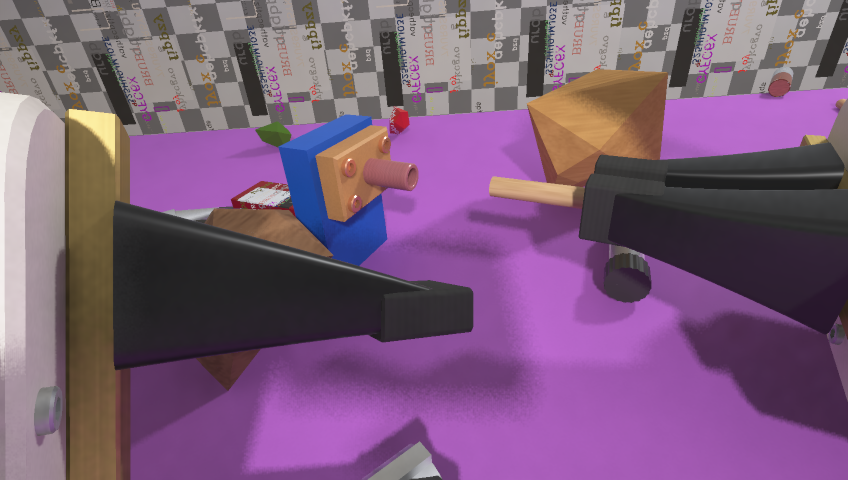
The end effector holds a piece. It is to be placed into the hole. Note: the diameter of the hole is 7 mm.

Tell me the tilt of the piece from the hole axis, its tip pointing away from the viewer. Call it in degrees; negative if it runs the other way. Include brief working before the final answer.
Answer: Tip at (492, 186)
20 mm back along its center line: (552, 194)
If it were straight, that would be at (551, 194)
The difference has a component of 0.3 px away from the viewer
At about 0.59 px/mm, that's 0.3 / 0.59 = 0.5 mm
Its tail end leans asin(0.5 / 20) = 1° that way, so its tip points toward the viewer
So: -1
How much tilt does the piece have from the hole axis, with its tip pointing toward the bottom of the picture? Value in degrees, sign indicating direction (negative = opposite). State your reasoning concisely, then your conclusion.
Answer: Tip at (492, 186)
20 mm back along its center line: (552, 194)
If it were straight, that would be at (551, 194)
The difference has a component of 0.9 px toward the top of the picture
At about 3.15 px/mm, that's 0.9 / 3.15 = 0.3 mm
Its tail end leans asin(0.3 / 20) = 1° that way, so its tip points toward the bottom of the picture
So: 1
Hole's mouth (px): (412, 177)
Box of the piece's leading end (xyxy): [489, 176, 495, 196]
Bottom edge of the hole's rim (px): (411, 186)
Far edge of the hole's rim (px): (416, 178)
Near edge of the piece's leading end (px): (489, 185)
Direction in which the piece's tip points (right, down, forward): [-0.90, -0.17, 0.40]
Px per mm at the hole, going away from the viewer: 1.3
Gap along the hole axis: 32.0 mm
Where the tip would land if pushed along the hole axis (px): (409, 174)
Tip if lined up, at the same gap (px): (493, 189)
